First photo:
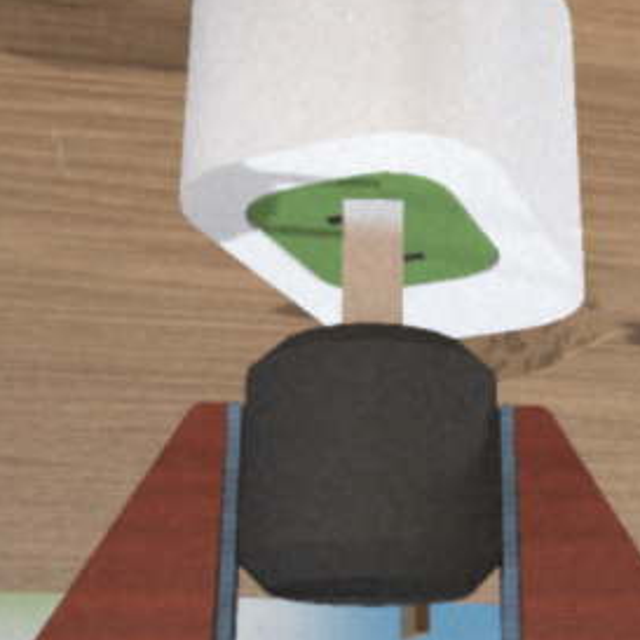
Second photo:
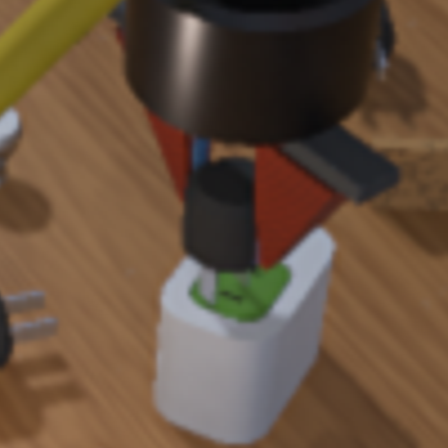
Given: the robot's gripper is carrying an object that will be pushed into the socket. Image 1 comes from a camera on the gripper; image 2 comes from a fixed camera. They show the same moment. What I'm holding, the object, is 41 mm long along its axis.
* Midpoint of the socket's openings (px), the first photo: (377, 239)
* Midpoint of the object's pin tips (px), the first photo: (373, 226)
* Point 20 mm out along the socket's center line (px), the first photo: (375, 401)
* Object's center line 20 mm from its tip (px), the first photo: (371, 397)
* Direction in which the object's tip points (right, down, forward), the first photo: [0.00, -0.95, 0.31]
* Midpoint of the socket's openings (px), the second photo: (241, 283)
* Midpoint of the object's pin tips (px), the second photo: (224, 289)
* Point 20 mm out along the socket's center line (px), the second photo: (246, 231)
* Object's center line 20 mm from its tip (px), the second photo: (229, 237)
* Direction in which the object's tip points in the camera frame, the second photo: [-0.01, 0.73, 0.69]
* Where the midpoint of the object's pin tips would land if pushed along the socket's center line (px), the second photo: (223, 294)
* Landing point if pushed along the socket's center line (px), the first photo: (373, 212)
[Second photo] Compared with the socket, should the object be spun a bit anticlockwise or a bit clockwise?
anticlockwise
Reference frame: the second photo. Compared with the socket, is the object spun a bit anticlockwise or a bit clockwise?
clockwise
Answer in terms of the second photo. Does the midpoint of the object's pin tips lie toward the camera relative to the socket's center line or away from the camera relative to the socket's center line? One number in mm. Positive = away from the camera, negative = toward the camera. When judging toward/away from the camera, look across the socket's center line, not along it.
-5.3
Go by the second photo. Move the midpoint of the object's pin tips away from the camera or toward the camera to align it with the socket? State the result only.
Away
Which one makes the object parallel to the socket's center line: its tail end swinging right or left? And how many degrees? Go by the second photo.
0 degrees
